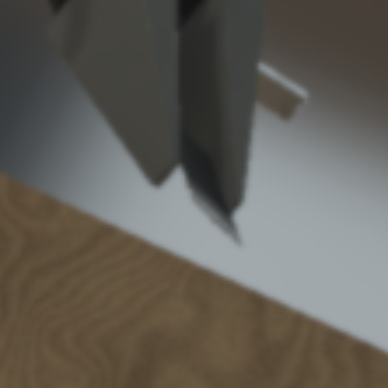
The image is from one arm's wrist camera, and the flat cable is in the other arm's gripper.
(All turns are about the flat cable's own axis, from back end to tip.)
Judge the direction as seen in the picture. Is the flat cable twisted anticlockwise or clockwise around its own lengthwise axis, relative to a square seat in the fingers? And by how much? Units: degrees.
Clockwise, 12°
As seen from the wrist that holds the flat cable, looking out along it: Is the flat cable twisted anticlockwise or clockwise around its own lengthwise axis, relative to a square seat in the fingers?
Anticlockwise
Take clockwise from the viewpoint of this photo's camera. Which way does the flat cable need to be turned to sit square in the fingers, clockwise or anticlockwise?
Anticlockwise
